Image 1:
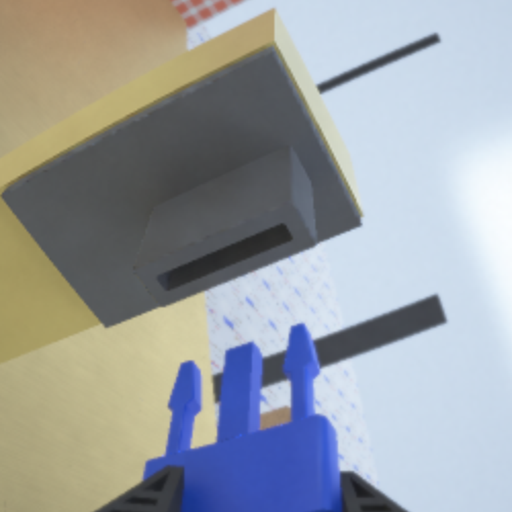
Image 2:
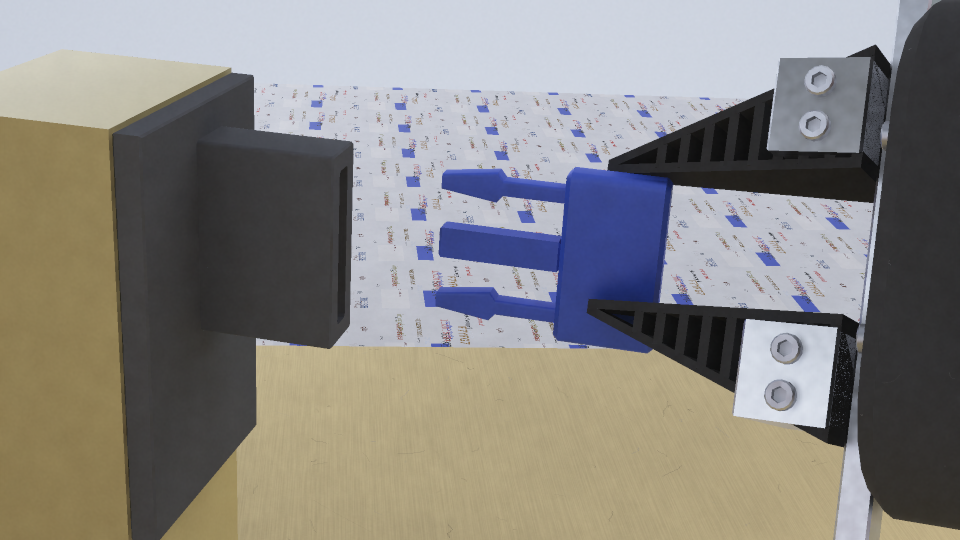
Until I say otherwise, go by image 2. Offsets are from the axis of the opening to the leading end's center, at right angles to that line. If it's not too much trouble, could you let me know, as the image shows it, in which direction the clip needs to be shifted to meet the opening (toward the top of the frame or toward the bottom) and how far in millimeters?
Toward the bottom of the frame, 4.1 mm

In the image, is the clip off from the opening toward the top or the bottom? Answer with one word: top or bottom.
top

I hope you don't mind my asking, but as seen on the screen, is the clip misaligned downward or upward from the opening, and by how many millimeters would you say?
Upward, 4.1 mm

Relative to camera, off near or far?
Far

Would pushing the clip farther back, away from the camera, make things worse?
Yes
